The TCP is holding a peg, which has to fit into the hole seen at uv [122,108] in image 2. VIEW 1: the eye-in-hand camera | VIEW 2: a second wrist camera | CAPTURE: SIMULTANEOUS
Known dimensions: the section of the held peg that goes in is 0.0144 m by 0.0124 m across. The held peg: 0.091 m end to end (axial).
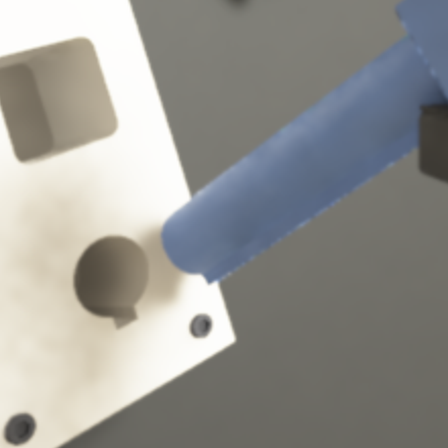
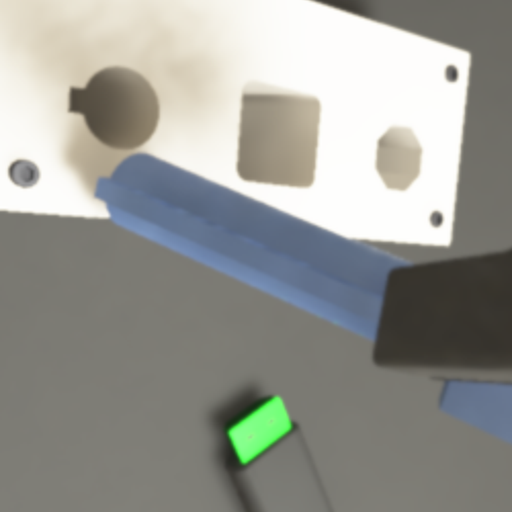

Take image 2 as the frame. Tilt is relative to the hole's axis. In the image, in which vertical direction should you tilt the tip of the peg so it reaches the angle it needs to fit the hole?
Down
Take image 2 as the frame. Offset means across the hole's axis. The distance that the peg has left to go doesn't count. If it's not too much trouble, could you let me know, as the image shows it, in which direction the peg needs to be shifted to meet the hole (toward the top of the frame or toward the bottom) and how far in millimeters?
Toward the top of the frame, 12.7 mm
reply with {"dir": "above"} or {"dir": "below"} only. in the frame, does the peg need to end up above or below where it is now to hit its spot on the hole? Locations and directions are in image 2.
{"dir": "above"}
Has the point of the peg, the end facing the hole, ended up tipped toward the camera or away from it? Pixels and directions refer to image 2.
Toward the camera
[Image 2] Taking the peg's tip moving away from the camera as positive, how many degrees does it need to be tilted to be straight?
17°
